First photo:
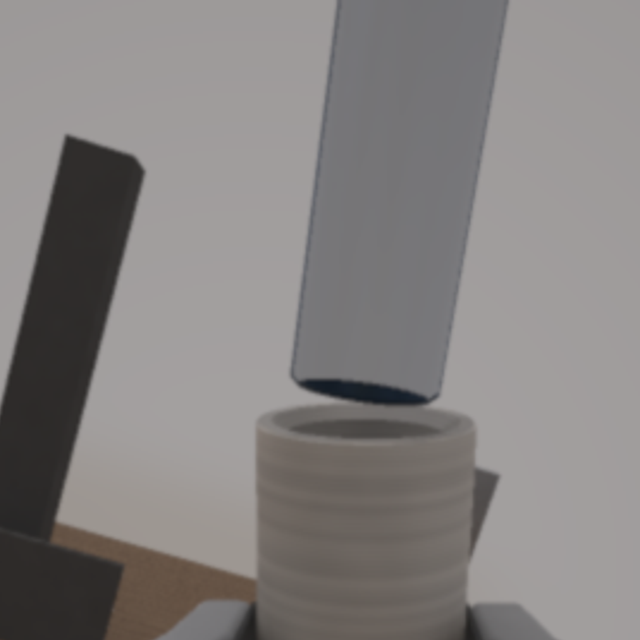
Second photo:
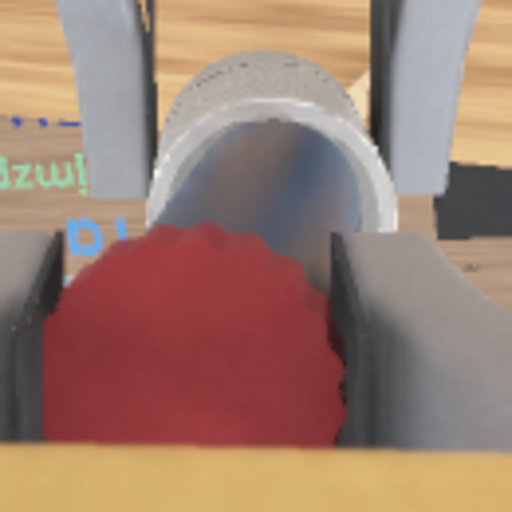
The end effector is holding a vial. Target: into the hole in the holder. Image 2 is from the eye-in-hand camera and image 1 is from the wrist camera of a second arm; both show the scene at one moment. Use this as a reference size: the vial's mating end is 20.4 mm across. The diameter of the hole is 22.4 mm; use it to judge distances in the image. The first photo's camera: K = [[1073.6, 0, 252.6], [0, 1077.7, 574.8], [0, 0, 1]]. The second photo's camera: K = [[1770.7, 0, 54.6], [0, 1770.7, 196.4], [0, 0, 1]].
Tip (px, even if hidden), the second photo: (274, 201)
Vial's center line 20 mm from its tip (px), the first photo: (386, 237)
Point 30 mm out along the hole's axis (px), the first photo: (371, 191)
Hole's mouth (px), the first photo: (365, 419)
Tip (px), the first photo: (363, 391)

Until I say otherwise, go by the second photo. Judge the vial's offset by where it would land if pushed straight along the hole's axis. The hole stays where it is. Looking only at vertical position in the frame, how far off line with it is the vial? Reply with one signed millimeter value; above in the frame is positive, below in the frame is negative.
+4 mm

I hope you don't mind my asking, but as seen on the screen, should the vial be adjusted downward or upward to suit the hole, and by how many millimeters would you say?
Downward, 4 mm
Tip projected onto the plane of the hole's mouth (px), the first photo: (362, 424)
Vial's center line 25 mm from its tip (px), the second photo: (252, 249)
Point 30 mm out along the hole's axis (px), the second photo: (278, 282)

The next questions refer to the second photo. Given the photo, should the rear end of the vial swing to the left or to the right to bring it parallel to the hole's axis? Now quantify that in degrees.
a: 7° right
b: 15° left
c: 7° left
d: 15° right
a

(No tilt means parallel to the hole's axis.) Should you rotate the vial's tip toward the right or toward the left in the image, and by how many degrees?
Toward the left, 7°
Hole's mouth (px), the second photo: (271, 221)
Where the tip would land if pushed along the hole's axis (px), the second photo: (273, 193)
